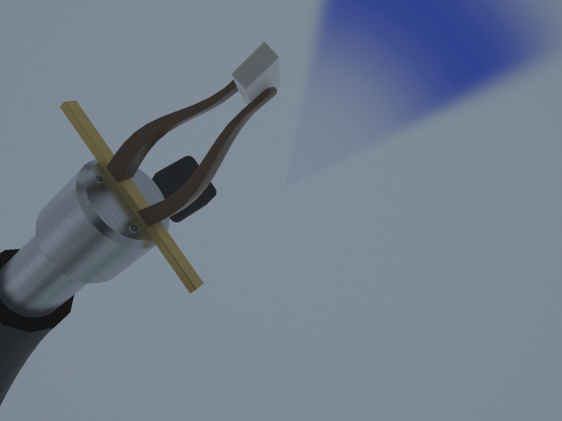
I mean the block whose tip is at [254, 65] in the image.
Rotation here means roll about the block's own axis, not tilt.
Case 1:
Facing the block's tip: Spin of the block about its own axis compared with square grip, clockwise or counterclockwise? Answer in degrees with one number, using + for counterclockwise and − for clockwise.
9

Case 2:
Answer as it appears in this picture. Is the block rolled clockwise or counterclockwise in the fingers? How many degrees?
Counterclockwise, 9°
